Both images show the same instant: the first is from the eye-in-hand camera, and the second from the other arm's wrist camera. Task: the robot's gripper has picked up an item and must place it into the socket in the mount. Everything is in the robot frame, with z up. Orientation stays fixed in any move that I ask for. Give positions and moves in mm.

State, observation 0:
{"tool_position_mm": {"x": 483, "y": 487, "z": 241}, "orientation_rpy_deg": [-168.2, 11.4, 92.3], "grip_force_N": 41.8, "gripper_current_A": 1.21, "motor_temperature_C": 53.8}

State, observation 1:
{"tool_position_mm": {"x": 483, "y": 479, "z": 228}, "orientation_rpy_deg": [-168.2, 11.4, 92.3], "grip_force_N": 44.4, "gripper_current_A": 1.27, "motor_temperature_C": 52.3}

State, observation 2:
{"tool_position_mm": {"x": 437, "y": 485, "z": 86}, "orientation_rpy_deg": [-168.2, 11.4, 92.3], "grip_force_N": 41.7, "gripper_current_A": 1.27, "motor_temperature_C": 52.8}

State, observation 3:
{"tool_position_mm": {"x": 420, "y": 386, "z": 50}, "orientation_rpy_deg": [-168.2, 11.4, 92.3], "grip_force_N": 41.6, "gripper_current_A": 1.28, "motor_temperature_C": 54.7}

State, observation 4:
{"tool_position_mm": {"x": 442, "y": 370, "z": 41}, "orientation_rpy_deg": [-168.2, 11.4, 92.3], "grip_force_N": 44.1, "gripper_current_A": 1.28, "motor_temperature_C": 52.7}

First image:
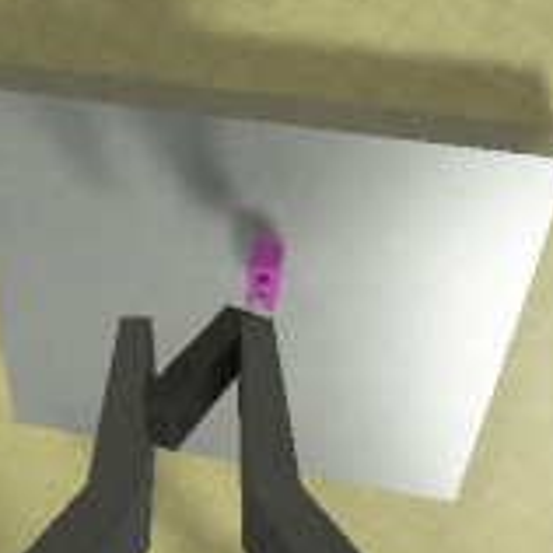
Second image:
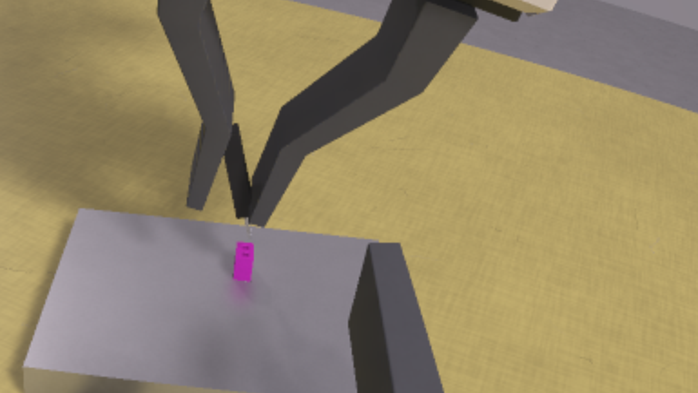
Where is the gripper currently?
{"x": 442, "y": 370, "z": 41}
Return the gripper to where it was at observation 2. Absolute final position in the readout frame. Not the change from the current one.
{"x": 437, "y": 485, "z": 86}
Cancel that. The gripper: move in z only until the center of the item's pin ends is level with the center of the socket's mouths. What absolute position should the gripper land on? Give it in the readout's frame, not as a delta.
{"x": 442, "y": 370, "z": 36}
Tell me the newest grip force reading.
44.1 N
